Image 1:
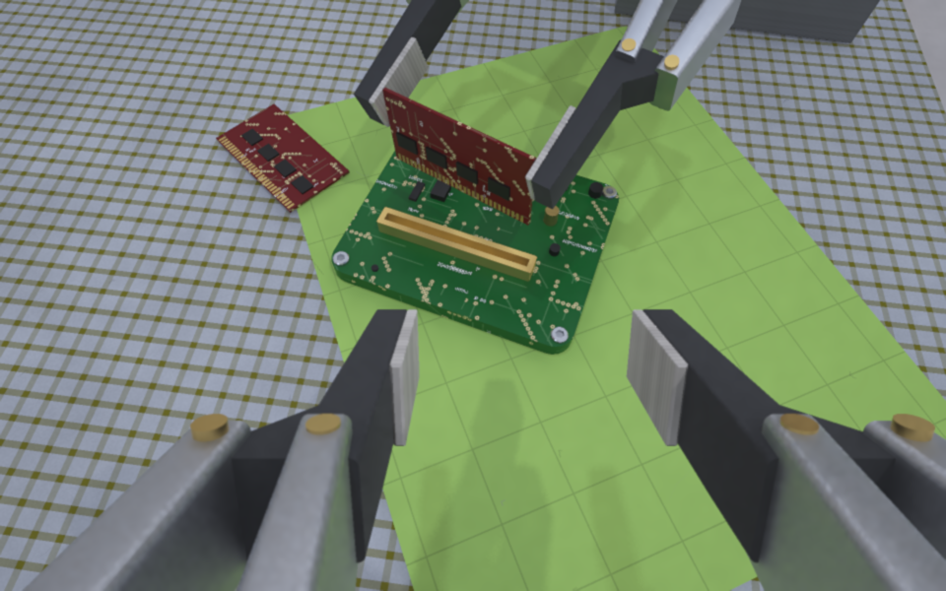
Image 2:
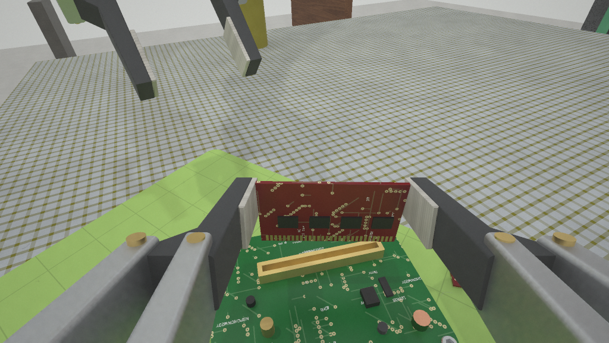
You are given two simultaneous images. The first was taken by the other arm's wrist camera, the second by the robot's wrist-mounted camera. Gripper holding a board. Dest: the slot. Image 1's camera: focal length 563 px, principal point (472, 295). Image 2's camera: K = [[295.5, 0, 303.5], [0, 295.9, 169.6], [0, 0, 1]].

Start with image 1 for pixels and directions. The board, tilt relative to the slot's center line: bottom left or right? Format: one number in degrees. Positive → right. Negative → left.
2

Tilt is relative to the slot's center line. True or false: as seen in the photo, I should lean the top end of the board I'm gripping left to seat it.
False

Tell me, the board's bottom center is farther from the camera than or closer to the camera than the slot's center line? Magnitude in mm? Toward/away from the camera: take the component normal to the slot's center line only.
farther, 7.8 mm

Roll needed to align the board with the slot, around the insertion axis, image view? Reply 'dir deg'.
ccw 13

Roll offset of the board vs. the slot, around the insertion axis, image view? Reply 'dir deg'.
cw 13

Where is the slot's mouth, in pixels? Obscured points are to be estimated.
(455, 238)

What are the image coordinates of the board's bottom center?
(460, 189)

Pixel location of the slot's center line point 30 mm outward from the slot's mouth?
(453, 193)

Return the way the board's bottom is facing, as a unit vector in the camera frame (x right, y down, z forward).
[0.03, 0.49, 0.87]

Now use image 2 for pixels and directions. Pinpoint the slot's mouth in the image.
(321, 256)

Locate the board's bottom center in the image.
(327, 240)

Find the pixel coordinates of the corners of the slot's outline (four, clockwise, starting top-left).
(261, 265), (376, 241), (379, 247), (262, 271)

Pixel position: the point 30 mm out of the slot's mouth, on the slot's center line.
(322, 217)

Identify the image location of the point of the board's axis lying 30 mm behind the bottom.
(332, 192)

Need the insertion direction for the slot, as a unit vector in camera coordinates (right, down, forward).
[0.03, 0.80, 0.60]

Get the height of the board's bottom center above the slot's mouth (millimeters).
22.7 mm

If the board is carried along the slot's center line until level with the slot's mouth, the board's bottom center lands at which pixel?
(327, 268)

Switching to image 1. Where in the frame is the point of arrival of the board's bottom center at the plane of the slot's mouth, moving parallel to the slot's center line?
(461, 223)

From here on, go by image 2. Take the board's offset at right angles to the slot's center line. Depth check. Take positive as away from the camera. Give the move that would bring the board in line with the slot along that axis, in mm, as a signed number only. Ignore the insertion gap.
+7.7

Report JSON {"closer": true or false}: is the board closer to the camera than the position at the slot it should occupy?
{"closer": true}

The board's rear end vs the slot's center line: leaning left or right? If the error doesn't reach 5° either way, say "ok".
ok
